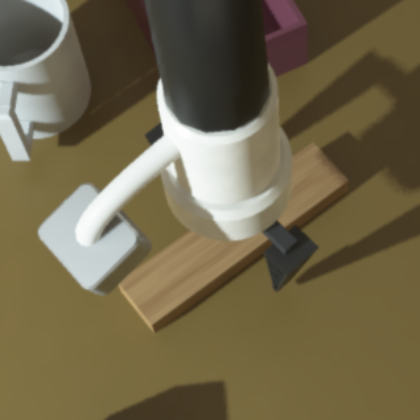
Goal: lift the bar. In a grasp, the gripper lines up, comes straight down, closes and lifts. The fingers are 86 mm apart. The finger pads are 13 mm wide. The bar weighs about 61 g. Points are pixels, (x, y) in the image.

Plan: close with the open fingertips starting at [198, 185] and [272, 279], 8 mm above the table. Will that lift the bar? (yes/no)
yes
